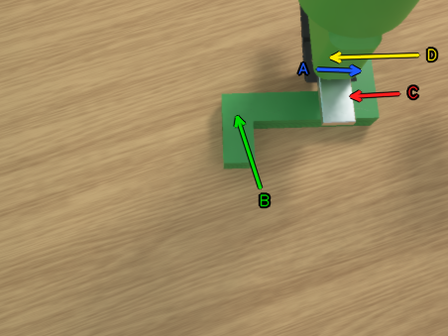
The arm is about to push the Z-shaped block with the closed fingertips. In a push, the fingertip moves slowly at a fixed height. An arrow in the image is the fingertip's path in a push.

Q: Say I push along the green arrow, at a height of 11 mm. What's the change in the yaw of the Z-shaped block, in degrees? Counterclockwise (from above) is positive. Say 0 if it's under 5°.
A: -29
